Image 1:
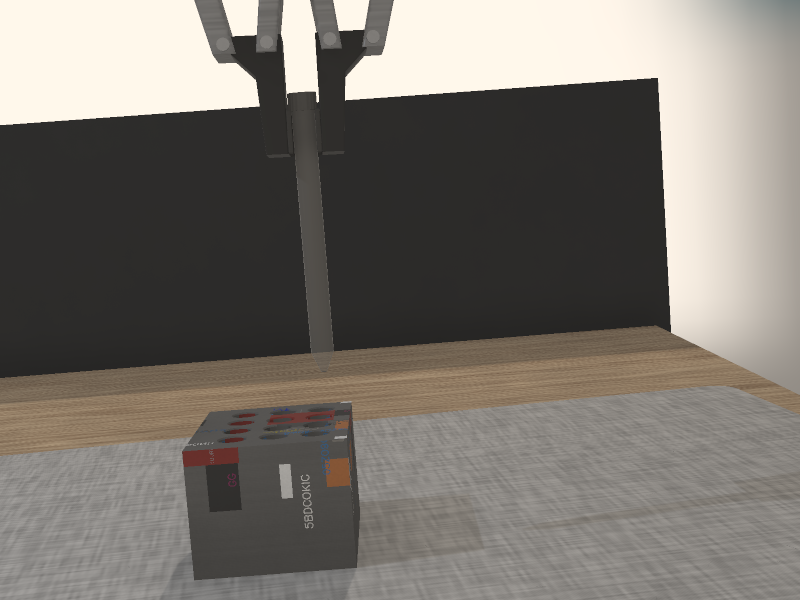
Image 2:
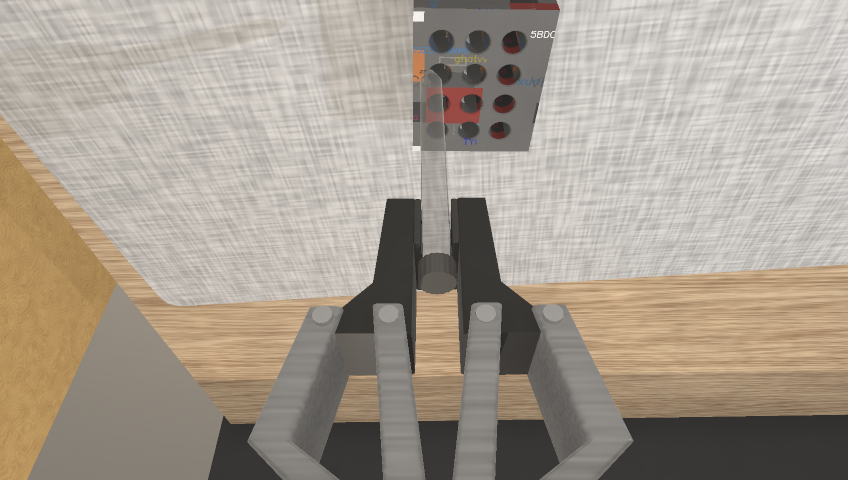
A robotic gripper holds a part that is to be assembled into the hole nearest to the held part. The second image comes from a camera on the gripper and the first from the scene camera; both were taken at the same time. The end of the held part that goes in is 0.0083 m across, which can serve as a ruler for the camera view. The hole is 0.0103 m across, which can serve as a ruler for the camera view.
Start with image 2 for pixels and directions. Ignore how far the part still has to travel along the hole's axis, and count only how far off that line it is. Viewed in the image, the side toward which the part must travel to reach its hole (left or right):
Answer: Right
